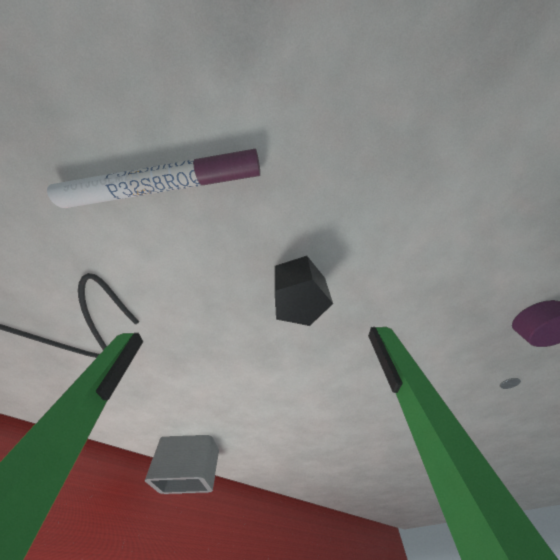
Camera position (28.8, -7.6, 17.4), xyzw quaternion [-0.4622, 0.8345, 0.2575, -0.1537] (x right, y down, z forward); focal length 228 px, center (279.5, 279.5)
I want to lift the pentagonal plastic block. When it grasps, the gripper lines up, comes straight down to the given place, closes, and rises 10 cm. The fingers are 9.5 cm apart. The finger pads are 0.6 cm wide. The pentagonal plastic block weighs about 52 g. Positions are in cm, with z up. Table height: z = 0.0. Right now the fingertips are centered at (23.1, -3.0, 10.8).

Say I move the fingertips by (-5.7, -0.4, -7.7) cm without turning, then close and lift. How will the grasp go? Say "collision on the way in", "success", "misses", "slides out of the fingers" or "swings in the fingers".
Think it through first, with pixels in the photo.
Open fingertips: (248, 300) and (365, 297)
Their height above the table: 3.1 cm
Way in: clear.
The fingers overlap it by 0.6 cm from their tips.
Width at the pads: 4.5 cm
Once gripped, the pads press on it head-on.
Weight: about 52 g
Center of mass: (299, 290), 0.4 cm horizontally from the middle of where it's gripped
The pads can hold that.
Answer: success

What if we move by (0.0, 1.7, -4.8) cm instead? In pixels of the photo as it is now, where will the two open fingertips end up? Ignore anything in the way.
(160, 285) and (316, 282)

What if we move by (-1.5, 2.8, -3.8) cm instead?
(161, 318) and (313, 315)

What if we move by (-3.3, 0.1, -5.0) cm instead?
(217, 307) and (359, 304)

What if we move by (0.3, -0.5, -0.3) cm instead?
(148, 322) and (376, 316)

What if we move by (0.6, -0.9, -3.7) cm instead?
(176, 269) and (357, 265)

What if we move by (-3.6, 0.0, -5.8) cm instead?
(223, 301) and (358, 298)

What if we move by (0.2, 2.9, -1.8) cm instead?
(117, 328) and (301, 323)
